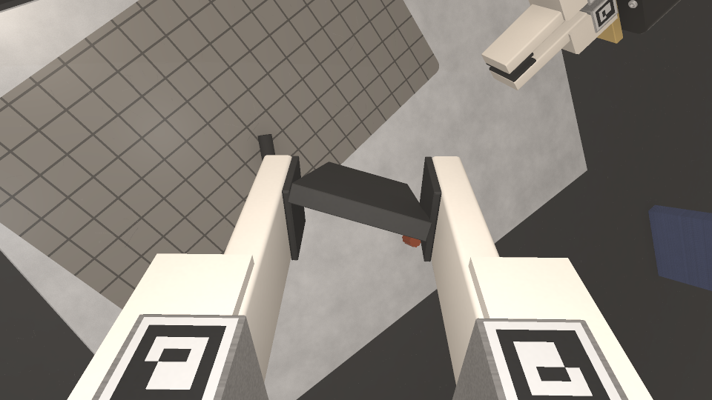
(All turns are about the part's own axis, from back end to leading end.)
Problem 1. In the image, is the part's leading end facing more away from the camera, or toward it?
Away

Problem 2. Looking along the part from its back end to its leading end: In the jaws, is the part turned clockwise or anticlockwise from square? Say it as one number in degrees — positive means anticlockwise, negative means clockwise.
-15

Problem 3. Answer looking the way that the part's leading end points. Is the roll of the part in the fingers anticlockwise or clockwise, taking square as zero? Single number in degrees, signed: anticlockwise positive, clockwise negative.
-15

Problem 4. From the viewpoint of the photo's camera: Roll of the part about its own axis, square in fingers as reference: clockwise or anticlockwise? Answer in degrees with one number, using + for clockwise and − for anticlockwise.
15

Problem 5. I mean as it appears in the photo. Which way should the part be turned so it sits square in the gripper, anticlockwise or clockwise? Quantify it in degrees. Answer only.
Anticlockwise, 15 degrees
